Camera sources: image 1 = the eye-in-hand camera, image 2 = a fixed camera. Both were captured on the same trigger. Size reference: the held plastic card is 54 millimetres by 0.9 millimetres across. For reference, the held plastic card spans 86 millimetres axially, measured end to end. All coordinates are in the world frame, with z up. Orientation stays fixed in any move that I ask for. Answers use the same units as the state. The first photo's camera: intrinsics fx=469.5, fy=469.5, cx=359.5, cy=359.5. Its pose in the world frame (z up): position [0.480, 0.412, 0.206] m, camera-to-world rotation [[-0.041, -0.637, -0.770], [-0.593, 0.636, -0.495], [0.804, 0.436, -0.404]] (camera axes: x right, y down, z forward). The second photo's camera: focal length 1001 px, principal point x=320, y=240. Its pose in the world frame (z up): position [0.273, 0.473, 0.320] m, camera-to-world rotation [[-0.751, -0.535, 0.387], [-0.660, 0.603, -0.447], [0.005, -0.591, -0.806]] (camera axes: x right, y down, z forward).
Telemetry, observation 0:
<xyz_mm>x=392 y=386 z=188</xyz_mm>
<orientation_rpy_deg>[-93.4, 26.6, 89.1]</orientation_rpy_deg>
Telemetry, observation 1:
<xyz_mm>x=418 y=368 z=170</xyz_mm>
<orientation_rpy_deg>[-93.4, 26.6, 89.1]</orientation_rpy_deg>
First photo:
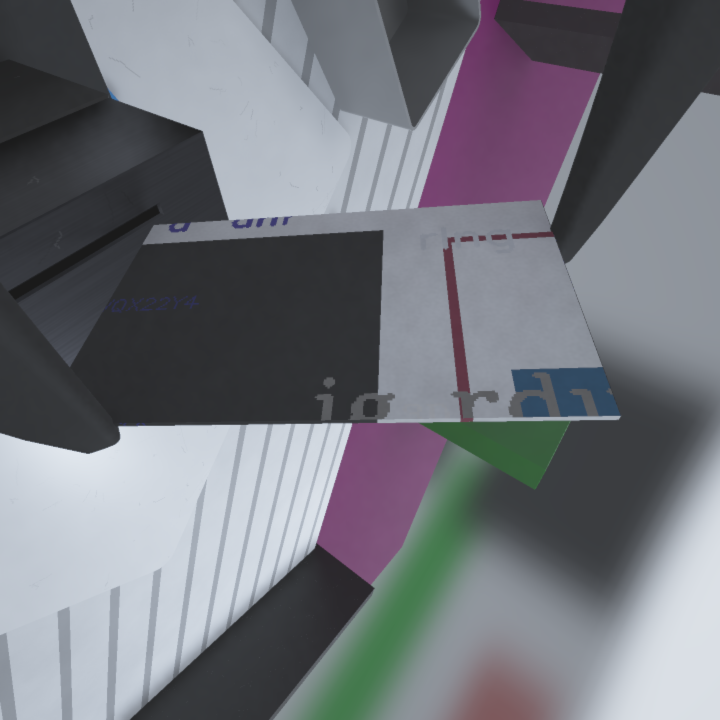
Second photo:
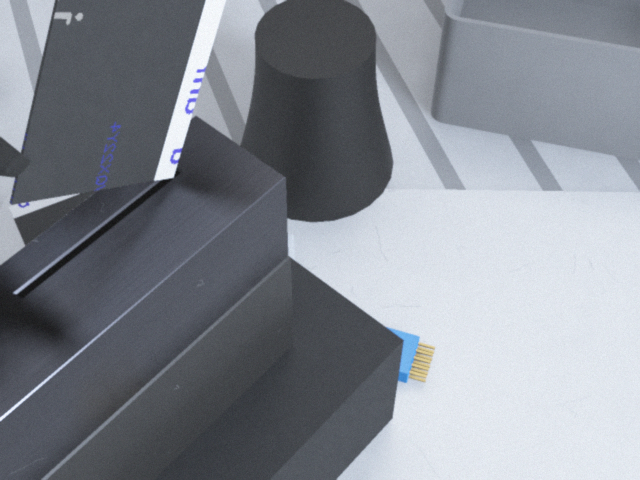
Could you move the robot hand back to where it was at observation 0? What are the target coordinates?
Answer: x=392 y=386 z=188

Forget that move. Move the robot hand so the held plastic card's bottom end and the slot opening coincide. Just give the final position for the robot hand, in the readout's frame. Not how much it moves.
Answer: x=419 y=369 z=154

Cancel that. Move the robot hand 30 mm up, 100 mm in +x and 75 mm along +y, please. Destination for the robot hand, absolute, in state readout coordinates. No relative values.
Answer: x=518 y=443 z=200
